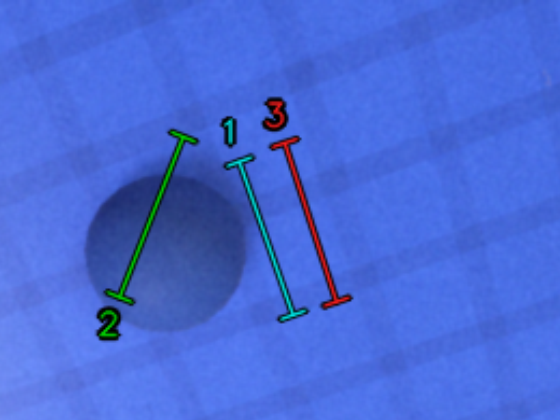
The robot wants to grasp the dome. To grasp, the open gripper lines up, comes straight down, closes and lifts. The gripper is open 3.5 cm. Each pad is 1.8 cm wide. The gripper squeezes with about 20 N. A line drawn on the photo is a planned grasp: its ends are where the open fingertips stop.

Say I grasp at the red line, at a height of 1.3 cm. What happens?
The fingers miss it, and close on air.
